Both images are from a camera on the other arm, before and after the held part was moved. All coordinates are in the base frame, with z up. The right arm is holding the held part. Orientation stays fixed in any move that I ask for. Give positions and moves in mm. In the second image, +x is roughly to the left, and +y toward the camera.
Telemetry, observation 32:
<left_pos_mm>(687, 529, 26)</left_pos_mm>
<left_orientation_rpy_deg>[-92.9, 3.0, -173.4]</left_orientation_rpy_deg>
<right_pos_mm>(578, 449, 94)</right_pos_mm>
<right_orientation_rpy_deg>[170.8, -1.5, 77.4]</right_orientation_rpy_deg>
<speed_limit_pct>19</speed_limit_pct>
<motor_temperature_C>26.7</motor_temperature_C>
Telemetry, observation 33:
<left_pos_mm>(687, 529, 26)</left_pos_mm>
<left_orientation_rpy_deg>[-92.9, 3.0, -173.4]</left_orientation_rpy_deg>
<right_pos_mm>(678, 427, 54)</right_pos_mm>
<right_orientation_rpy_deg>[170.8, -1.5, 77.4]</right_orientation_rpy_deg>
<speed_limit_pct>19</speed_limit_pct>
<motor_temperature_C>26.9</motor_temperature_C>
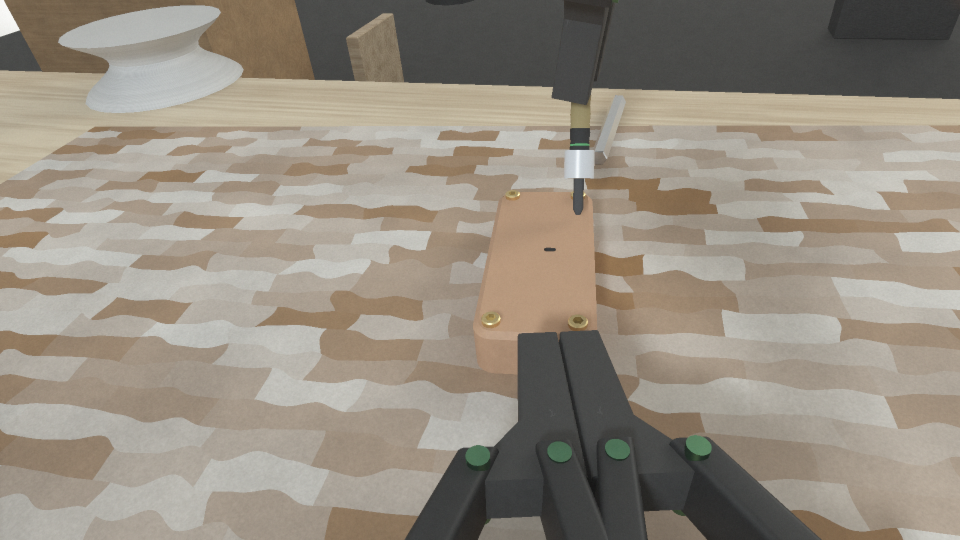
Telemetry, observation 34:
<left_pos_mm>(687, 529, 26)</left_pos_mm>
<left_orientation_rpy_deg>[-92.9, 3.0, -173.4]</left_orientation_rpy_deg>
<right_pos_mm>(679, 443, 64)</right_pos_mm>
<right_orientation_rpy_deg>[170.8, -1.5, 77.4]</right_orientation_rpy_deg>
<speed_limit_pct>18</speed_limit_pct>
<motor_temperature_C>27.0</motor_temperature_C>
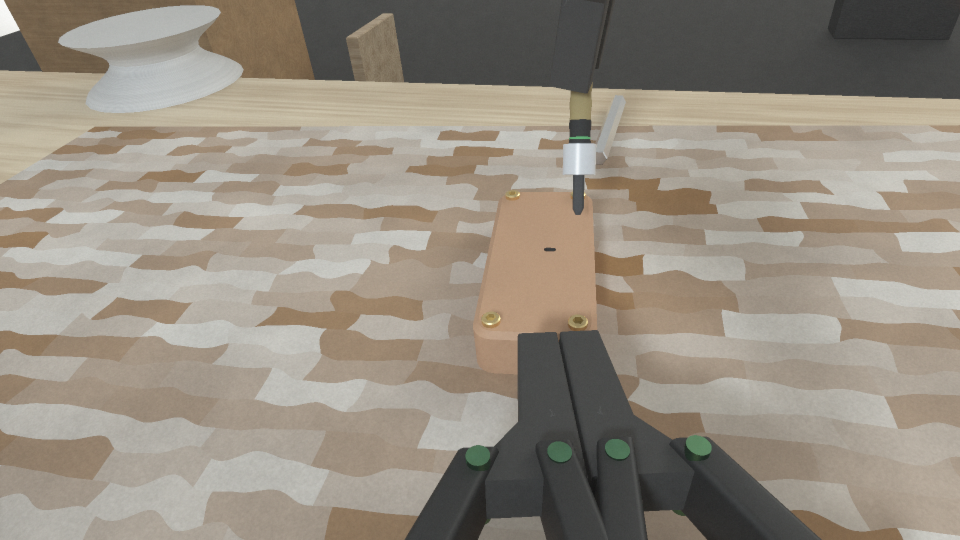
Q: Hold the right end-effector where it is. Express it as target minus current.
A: (0, 0, 0)
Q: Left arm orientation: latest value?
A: [-92.9, 3.0, -173.4]
